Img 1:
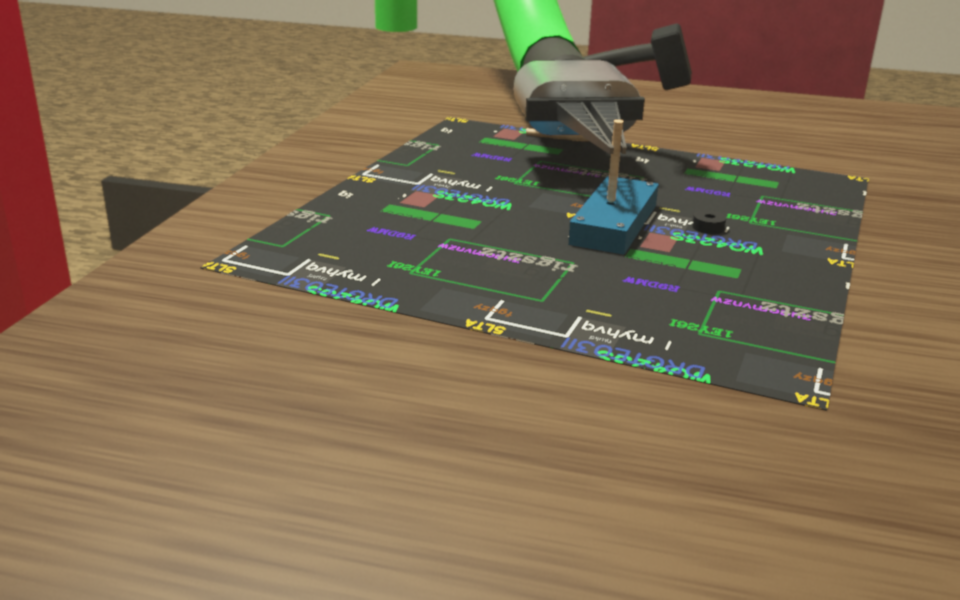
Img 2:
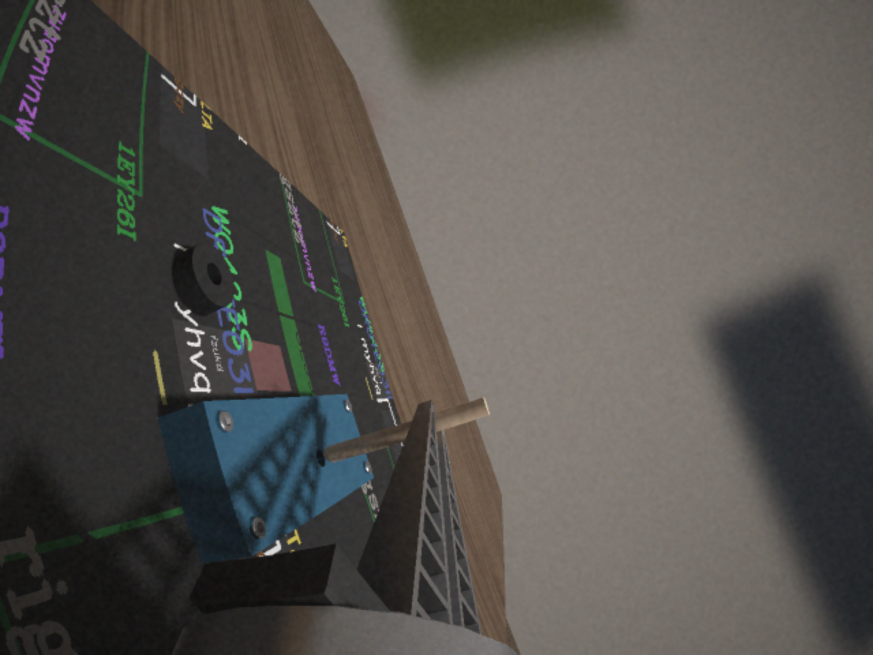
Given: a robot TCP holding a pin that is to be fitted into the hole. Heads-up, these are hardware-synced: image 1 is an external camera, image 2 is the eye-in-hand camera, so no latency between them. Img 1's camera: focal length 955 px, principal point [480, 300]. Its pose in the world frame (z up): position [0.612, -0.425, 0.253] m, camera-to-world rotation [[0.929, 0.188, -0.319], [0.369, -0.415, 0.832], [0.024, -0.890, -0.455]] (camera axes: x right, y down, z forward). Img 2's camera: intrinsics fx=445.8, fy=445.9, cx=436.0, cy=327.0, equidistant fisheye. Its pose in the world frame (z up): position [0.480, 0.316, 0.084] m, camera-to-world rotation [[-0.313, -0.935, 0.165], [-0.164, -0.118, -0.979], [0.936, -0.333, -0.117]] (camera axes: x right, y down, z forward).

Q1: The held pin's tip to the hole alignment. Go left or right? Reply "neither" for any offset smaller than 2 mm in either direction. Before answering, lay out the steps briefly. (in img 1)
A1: Tip at [611, 202], hole at [610, 203]
Gap along the axis ≈ 1.3 mm
Pushed straight in, it lands at [610, 203]
Its miss has a component of 0.3 px right
Scale that way ≈ 1.47 px/mm
Offset = 0.3 / 1.47 = 0.2 mm
Answer: neither
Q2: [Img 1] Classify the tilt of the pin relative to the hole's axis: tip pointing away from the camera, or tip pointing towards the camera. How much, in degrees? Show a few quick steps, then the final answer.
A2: If it were straight, the pin would be seen about 69° from end-on
It's seen about 69° from end-on
Its tail end leans 69 - 69 = 0°
Answer: 0 deg
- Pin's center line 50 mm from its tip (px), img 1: [617, 131]
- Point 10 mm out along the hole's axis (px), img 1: [611, 189]
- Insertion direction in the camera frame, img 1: [-0.02, 0.89, 0.45]
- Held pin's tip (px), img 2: [324, 455]
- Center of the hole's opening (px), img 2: [320, 458]
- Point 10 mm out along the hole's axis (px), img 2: [346, 450]
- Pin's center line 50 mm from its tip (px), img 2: [466, 412]
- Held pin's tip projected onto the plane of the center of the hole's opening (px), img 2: [321, 456]
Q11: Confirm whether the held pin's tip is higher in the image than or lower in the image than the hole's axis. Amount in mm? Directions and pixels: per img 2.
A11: Higher, 0.4 mm
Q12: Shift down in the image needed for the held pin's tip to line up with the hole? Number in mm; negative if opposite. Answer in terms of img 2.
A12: 0.4
